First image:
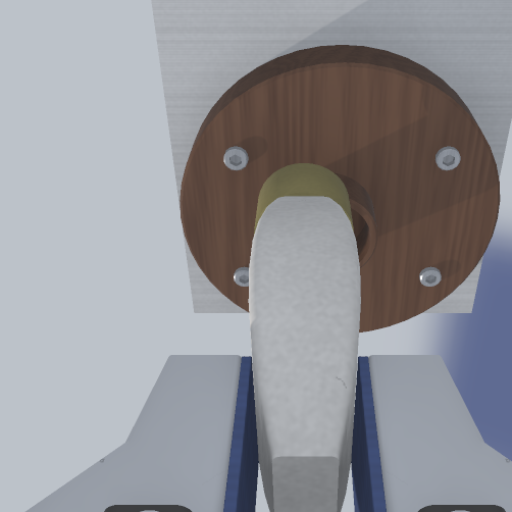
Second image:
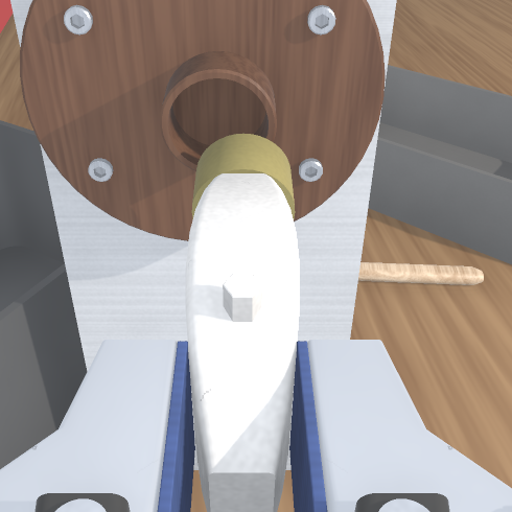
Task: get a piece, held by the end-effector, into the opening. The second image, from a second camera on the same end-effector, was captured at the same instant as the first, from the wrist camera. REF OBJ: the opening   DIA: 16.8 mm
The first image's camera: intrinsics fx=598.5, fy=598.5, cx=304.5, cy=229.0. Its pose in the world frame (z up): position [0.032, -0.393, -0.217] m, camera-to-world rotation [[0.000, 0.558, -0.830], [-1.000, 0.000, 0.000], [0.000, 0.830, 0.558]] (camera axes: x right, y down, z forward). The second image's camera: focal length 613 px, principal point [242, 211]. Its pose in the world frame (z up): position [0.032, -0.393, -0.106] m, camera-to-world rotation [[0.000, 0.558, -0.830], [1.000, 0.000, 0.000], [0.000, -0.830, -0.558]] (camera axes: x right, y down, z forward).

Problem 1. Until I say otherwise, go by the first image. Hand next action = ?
Swing the piece's back end 3 degrees away from the camera, pivoting on its leading end. Shift the piece 4.0 mm right and 8.8 mm away from the camera. Then slide it straight in.
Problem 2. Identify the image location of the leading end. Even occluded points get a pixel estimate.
[303, 202]
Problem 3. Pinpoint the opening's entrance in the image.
[326, 240]
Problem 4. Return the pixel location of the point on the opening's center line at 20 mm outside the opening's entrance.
[329, 311]
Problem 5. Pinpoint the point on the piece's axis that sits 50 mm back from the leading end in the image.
[305, 422]
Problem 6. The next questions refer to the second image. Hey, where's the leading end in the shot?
[243, 172]
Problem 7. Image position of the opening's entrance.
[218, 126]
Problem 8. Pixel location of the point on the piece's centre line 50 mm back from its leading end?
[242, 424]
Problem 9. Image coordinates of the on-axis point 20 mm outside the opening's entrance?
[213, 189]
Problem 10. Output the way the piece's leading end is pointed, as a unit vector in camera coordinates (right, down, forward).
[0.00, -0.60, 0.80]
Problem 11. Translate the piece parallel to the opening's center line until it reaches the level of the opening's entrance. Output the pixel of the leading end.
[243, 171]
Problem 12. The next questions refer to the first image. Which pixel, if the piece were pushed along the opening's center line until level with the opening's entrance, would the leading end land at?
[303, 201]
